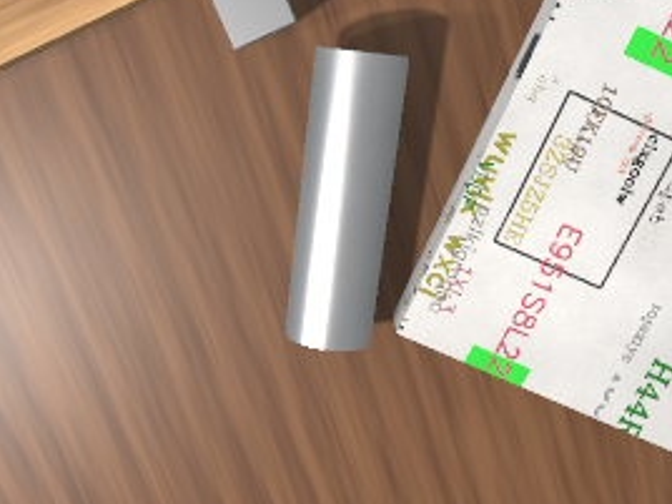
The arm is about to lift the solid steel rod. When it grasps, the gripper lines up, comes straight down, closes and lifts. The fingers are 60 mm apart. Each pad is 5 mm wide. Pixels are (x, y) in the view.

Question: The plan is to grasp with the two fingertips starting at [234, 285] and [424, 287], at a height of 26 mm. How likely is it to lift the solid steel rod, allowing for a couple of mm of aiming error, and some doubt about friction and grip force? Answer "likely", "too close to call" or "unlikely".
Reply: unlikely
